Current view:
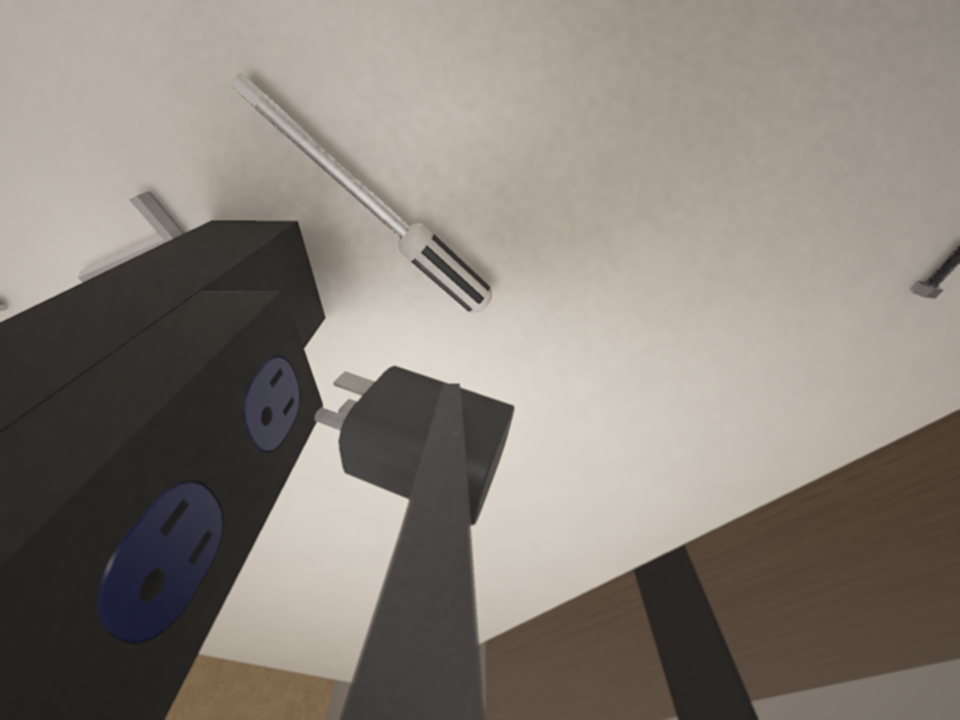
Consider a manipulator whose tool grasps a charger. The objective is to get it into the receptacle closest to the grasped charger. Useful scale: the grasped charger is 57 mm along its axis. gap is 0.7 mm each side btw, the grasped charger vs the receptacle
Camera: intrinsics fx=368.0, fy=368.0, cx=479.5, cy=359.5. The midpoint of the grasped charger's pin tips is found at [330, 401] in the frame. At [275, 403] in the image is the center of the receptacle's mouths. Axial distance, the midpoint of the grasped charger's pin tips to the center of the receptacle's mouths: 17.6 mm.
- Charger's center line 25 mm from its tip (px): [400, 427]
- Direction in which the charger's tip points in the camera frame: [-0.94, -0.30, 0.19]
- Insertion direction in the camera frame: [-1.00, -0.01, 0.02]
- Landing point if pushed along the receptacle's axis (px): [276, 401]

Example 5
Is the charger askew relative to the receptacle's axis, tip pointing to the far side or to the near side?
Far side

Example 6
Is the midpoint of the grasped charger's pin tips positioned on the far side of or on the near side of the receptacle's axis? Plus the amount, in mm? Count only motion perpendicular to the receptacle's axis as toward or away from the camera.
Far side, 0.7 mm

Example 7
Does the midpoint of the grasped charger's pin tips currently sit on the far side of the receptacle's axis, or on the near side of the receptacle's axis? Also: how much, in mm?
Far side, 0.7 mm

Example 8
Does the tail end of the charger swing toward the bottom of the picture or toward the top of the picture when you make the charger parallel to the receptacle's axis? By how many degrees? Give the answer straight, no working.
Up, 18°

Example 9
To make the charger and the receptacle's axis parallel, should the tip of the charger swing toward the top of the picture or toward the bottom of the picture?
Down
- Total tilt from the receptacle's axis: 19°
